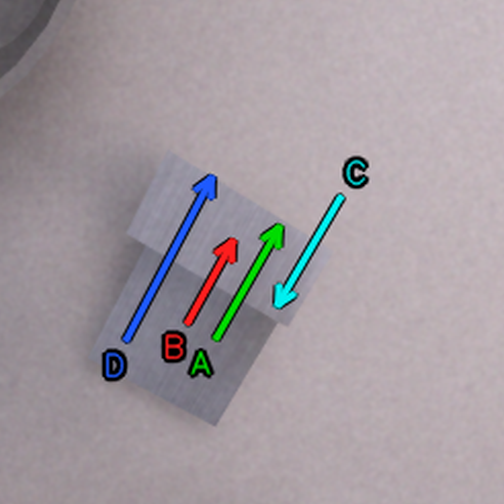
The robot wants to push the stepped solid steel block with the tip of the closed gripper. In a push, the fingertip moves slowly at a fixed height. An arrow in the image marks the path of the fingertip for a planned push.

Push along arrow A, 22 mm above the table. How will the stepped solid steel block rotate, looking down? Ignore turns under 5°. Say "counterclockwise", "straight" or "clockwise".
counterclockwise
